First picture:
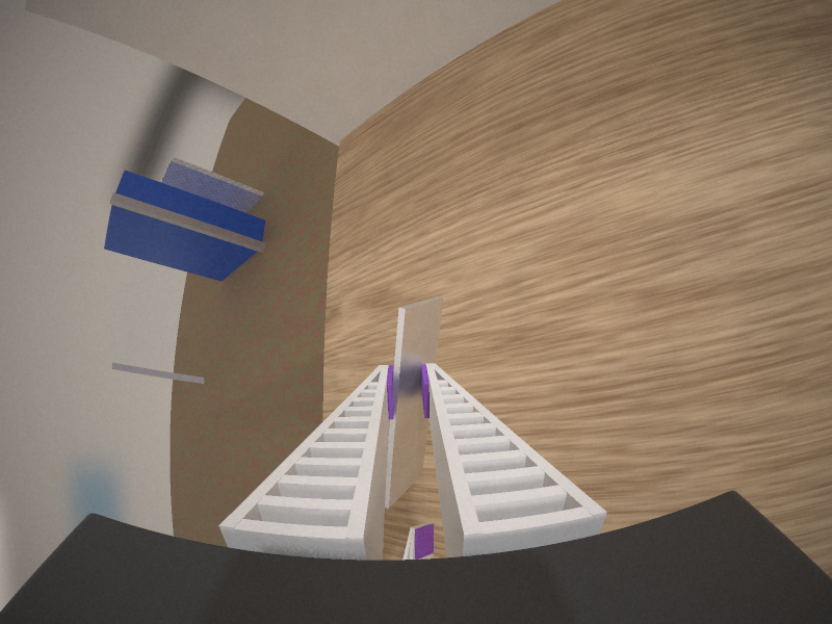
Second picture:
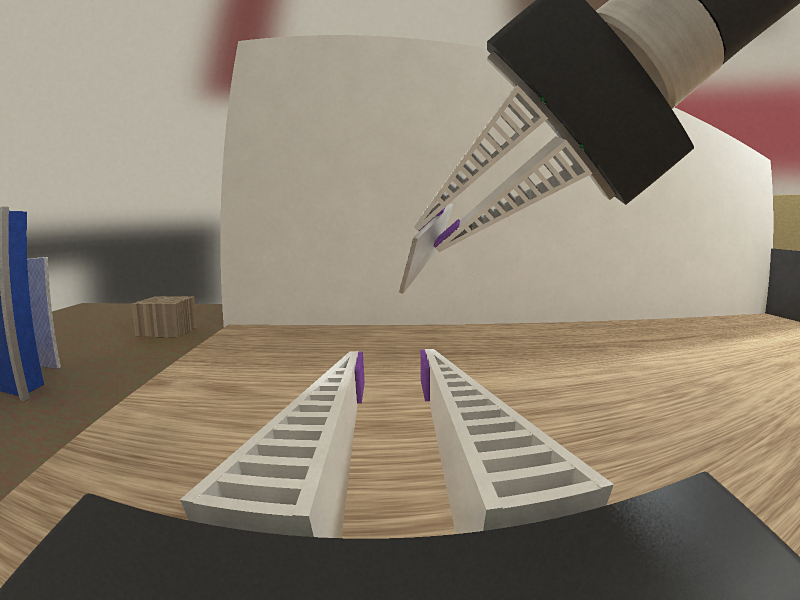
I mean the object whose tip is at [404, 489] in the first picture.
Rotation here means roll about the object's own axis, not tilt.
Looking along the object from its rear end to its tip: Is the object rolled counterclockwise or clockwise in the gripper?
clockwise
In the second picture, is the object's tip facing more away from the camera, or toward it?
toward
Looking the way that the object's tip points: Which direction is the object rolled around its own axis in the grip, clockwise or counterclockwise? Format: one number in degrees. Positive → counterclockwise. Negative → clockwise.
-31
